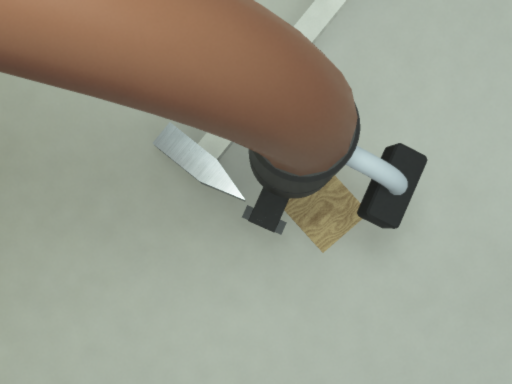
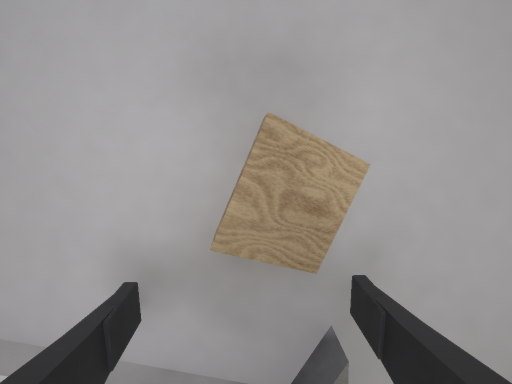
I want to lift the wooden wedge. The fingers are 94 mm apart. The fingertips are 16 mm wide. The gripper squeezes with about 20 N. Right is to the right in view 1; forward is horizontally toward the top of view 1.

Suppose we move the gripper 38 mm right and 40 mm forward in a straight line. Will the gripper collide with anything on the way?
Yes.
